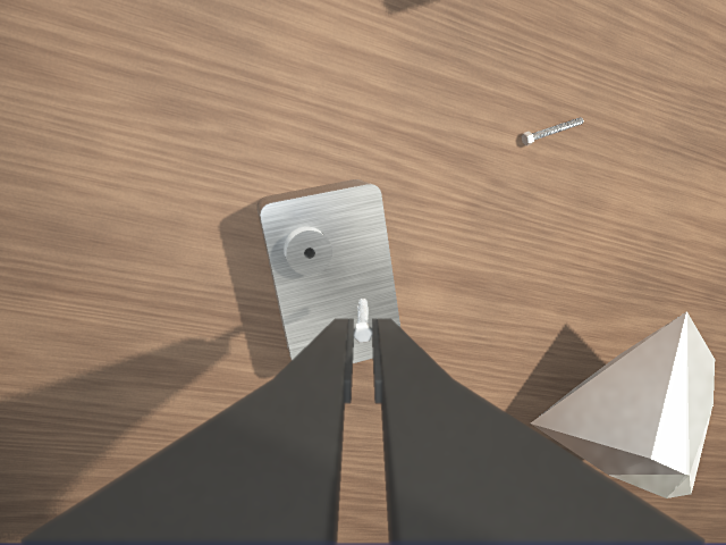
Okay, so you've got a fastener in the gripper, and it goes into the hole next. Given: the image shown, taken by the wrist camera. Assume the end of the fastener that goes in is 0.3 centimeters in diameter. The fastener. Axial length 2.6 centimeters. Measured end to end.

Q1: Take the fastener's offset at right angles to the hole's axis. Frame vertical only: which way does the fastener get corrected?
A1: Toward the top

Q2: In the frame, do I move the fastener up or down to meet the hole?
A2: up

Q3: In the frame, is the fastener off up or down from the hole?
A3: down

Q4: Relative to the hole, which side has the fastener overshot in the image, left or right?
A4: Right

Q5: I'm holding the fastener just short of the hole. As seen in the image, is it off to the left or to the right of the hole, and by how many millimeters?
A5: To the right, 14 mm

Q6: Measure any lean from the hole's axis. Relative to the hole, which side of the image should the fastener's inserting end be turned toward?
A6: Left
